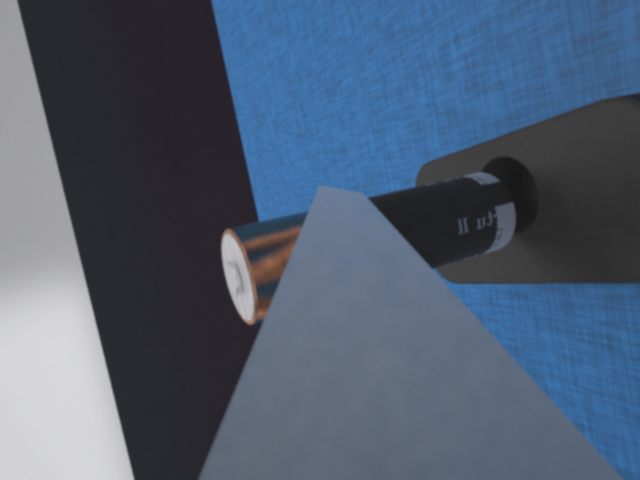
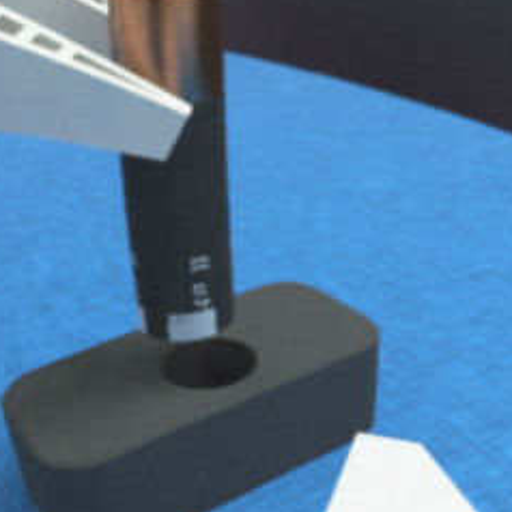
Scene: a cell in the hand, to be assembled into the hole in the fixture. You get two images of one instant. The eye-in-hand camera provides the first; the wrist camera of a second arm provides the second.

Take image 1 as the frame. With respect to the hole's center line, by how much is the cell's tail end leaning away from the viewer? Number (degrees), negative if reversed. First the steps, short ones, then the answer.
If it were straight, the cell would be seen about 48° from end-on
It's seen about 48° from end-on
Its tail end leans 48 - 48 = 0°
Final answer: 0

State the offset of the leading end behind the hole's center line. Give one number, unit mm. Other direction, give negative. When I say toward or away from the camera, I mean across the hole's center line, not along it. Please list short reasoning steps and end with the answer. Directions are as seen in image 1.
Image 1: leading end at (485, 211), hole at (506, 195)
Image 2: leading end at (187, 318), hole at (208, 362)
Let g be the gap along the axis, d the offset away from image 1's camera, and s the offset downward in image 1
s ≈ 2.7 mm
In image 1 it looks 5.9 mm out along the axis: 0.71 g + 0.7 d - 0.01 s = 5.9
In image 2 it looks -3.8 mm across the axis (right is positive): 0.86 d - 0.52 s = -3.8
Solving: g = 11.1 mm, d = -2.8 mm
Final answer: -2.8

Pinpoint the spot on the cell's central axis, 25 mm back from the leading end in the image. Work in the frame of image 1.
(409, 231)

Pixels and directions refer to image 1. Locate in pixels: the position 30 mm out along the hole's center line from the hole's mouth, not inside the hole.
(419, 217)

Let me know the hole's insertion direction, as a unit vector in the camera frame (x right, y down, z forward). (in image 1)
[0.89, -0.22, 0.40]

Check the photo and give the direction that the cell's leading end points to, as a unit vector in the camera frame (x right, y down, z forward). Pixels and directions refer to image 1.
[0.89, -0.22, 0.40]

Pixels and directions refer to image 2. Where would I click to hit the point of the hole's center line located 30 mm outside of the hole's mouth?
(198, 237)

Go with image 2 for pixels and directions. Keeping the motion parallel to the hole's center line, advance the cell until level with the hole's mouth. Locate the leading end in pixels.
(191, 362)

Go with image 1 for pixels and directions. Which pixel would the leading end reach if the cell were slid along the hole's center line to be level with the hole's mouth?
(516, 203)

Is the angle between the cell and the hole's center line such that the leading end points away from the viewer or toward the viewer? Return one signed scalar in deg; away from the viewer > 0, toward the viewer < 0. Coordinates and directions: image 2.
0

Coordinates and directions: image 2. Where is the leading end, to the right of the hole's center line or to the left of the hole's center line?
left

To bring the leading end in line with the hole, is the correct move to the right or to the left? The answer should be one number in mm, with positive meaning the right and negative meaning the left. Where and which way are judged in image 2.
+3.8
